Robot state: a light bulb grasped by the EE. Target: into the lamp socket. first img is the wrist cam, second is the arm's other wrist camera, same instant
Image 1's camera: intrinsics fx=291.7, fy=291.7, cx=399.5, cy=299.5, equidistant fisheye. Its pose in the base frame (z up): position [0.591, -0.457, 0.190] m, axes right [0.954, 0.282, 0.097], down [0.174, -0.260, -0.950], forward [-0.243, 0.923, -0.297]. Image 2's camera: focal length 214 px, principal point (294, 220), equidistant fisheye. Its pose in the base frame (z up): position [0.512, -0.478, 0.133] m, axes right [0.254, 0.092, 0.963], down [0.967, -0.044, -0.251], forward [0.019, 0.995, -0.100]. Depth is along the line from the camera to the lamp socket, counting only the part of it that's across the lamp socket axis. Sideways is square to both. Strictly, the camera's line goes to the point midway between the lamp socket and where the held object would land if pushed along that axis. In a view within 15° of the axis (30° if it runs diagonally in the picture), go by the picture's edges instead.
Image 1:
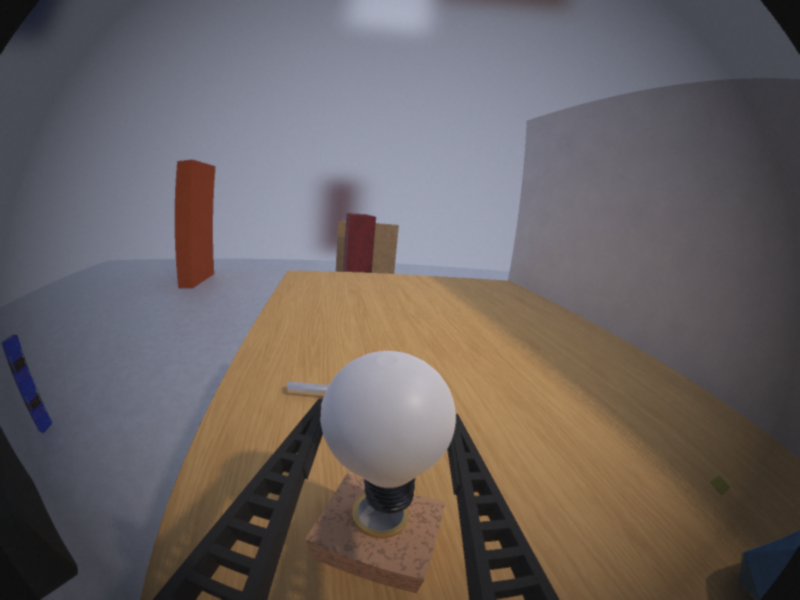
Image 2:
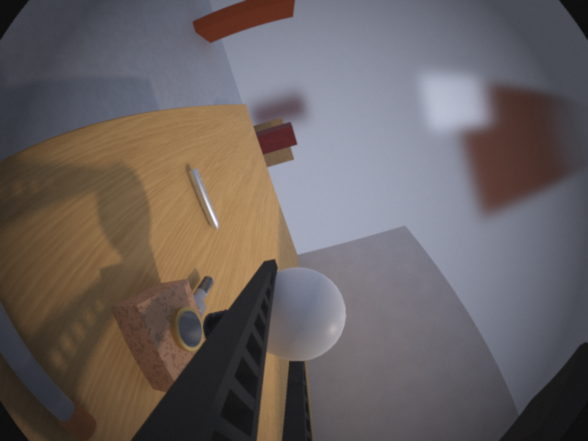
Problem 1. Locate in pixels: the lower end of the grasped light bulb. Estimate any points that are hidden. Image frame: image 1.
(389, 495)
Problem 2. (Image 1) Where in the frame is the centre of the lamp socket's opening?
(380, 511)
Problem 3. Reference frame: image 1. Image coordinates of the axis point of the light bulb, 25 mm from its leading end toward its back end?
(389, 467)
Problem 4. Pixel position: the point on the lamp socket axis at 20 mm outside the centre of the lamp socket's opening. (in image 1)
(382, 493)
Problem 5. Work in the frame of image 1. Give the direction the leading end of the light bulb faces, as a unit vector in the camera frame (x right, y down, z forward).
[-0.01, 0.95, 0.30]
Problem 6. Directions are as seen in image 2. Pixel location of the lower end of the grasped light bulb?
(214, 330)
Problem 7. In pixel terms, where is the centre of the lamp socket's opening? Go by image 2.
(191, 328)
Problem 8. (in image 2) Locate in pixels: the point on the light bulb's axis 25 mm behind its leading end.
(246, 325)
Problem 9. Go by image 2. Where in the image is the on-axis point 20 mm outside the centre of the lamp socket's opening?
(214, 327)
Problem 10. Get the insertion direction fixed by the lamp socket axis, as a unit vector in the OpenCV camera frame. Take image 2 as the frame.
[-0.96, 0.25, 0.10]
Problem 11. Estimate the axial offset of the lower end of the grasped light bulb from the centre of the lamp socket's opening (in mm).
17
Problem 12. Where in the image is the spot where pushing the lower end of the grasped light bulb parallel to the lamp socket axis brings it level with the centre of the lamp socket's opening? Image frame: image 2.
(194, 331)
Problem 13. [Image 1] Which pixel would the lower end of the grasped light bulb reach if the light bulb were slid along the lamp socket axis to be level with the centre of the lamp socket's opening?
(387, 511)
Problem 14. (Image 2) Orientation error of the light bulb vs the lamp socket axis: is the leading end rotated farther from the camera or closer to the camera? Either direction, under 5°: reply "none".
none
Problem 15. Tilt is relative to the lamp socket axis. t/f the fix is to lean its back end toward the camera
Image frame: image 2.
false
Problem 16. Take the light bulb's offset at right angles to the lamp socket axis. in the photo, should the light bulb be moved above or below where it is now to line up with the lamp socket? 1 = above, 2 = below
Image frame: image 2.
1
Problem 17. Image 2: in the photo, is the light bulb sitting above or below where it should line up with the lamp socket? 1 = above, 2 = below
2
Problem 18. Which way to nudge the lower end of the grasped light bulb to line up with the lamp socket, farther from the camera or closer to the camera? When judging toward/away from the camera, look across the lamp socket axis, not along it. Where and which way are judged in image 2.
closer
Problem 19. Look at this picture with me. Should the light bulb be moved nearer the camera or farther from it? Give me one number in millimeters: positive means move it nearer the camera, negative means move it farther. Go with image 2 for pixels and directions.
+3 mm
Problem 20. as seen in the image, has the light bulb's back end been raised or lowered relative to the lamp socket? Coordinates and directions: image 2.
it's been raised.
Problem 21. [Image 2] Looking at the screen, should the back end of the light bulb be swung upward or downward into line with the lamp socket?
downward
